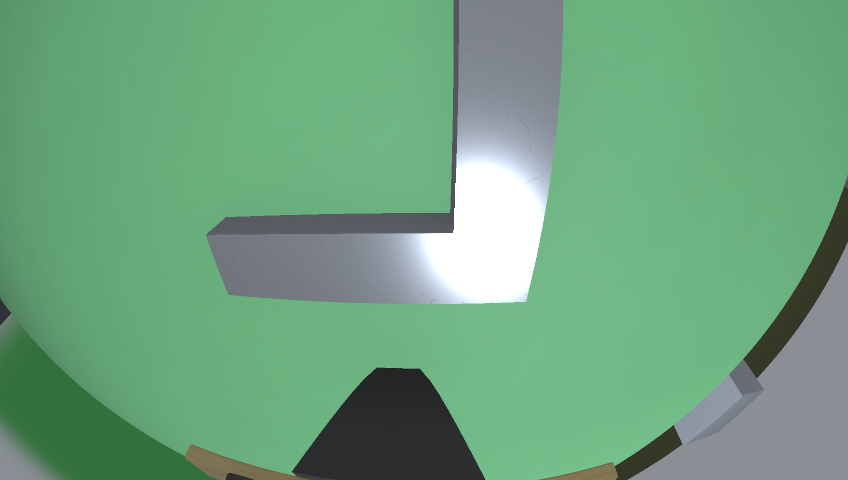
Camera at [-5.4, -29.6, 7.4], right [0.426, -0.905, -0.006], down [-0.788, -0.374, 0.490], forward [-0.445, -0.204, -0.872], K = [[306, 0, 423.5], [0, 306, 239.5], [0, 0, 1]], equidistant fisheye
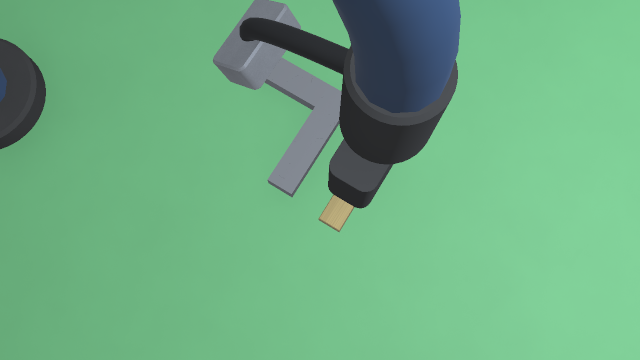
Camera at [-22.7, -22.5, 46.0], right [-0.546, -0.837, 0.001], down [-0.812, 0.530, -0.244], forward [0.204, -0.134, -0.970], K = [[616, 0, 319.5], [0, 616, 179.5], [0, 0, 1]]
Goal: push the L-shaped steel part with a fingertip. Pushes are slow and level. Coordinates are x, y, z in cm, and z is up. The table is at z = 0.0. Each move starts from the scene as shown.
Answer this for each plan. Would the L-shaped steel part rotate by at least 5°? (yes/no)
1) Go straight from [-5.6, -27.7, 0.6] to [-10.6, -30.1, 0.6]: yes
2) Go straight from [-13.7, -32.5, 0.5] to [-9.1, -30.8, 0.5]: no
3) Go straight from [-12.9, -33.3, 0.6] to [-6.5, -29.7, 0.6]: no
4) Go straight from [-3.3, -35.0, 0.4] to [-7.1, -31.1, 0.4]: no
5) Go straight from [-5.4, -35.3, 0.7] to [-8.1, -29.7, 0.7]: no
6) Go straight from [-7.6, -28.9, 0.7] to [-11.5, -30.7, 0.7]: yes
